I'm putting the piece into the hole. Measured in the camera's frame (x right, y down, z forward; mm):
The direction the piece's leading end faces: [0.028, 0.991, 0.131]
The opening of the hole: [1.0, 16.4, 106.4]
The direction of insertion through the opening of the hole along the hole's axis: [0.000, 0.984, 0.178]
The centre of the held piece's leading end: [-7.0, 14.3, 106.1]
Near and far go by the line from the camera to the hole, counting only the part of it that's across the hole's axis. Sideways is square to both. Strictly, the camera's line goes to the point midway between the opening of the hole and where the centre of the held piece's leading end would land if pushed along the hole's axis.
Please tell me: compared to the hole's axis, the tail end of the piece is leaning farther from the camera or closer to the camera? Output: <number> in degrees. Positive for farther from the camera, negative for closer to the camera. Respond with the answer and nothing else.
+2.8
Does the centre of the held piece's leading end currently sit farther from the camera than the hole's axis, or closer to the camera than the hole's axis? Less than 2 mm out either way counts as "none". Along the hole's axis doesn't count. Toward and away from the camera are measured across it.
none
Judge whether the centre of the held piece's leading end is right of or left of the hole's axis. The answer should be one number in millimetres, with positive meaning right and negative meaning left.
-7.9
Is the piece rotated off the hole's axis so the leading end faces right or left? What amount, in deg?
1.5 degrees right
